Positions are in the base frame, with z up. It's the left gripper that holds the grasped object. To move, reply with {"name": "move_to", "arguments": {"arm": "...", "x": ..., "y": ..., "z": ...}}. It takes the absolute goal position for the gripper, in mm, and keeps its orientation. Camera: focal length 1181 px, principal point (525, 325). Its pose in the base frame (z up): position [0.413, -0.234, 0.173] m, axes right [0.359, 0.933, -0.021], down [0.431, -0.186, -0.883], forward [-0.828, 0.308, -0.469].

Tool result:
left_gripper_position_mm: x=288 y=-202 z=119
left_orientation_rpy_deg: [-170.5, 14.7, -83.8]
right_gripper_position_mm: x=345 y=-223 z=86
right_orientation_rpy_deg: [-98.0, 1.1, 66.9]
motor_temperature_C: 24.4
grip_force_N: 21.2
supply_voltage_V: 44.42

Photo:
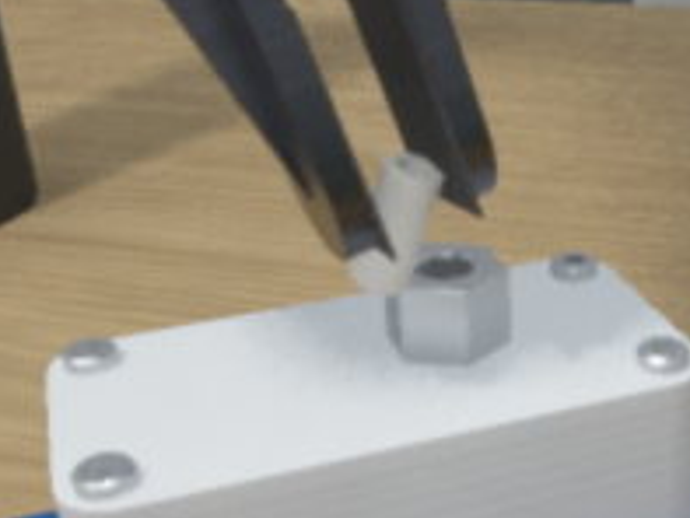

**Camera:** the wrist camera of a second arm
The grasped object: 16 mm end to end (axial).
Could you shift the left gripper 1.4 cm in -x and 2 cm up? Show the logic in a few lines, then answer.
Now at x=288 y=-202 z=119
Move by x=-14 y=0 z=20
x: 288 - 14 = 274
y: -202 + 0 = -202
z: 119 + 20 = 139
Answer: {"name": "move_to", "arguments": {"arm": "left", "x": 274, "y": -202, "z": 139}}
